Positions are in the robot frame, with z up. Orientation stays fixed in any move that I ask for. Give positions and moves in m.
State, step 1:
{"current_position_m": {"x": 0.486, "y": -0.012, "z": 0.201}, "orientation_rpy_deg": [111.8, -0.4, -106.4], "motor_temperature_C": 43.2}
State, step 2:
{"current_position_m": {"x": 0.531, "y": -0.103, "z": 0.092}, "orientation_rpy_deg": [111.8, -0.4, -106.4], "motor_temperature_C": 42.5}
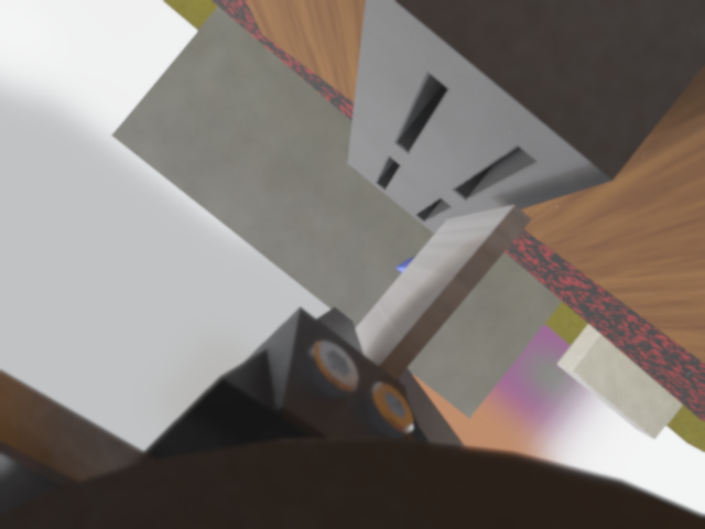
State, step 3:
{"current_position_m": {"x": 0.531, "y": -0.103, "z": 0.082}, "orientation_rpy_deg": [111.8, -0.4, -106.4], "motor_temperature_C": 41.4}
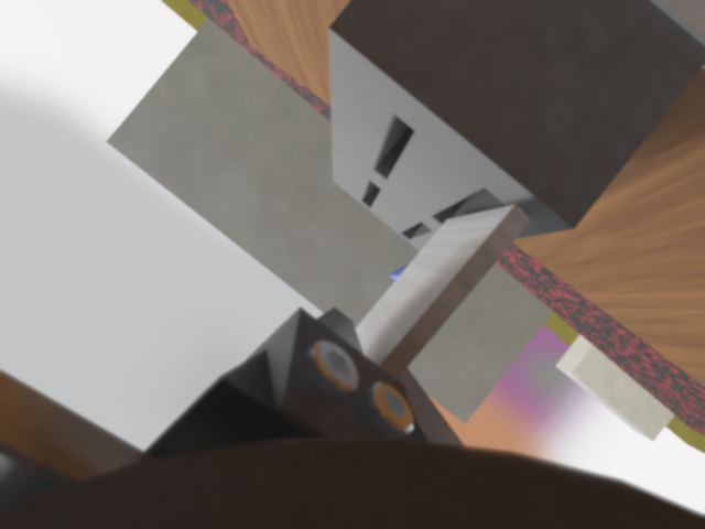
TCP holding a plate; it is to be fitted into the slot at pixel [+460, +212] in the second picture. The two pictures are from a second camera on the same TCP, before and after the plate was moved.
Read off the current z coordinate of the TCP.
0.082
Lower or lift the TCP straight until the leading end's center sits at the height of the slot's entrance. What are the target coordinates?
{"x": 0.531, "y": -0.103, "z": 0.081}
